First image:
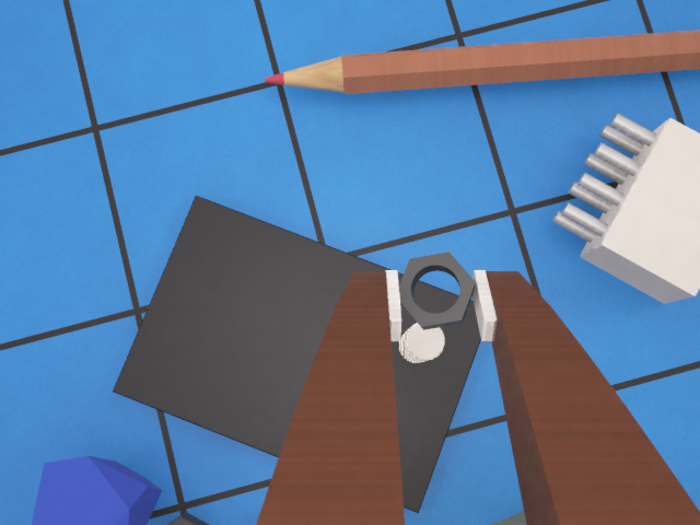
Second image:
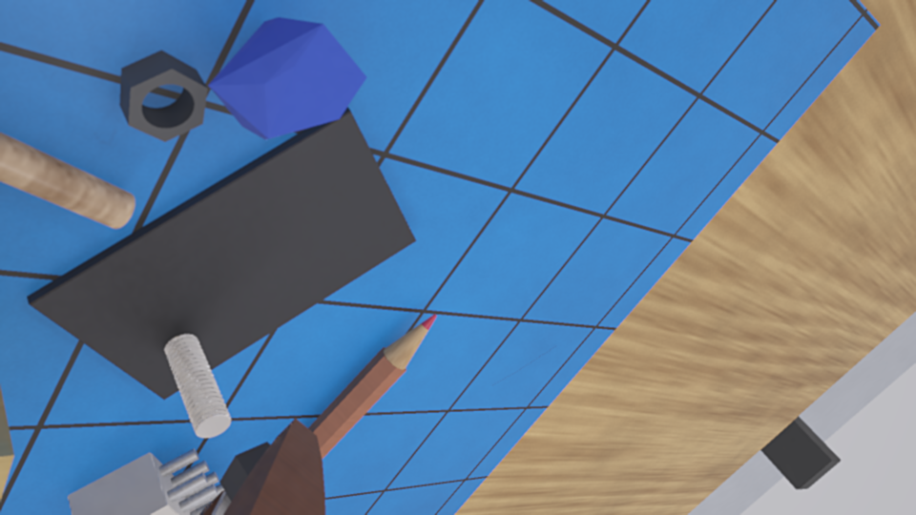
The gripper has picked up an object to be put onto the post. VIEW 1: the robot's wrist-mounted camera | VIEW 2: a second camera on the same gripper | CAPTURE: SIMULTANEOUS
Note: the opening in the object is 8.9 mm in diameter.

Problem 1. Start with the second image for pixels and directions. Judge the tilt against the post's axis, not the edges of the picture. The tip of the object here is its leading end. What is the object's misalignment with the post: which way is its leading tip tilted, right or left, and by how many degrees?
Left, 8 degrees
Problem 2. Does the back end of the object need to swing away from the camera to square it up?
Yes
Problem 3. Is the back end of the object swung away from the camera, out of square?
No
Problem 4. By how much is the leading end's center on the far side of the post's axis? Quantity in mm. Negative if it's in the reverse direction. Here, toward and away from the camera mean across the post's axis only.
8
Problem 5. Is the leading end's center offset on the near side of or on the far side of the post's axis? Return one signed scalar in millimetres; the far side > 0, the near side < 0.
8
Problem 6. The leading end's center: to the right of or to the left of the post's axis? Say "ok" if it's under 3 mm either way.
right
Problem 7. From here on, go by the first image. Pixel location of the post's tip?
[425, 340]
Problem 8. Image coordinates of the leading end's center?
[437, 293]
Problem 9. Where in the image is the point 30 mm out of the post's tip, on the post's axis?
[442, 330]
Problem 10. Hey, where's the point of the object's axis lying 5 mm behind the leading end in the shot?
[435, 290]
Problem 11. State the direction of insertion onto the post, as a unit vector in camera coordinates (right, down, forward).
[0.00, 0.15, 0.99]
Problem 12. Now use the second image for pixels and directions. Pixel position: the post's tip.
[213, 427]
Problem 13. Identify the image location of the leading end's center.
[250, 466]
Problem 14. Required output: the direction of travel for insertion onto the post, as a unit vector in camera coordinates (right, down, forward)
[-0.49, -0.65, 0.58]
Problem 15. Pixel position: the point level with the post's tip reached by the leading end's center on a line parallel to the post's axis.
[238, 436]
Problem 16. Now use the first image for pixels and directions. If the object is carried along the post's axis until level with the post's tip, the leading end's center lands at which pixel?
[432, 298]
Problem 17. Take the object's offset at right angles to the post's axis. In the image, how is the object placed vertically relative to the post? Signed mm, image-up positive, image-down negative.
+8 mm
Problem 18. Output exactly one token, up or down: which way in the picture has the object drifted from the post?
up
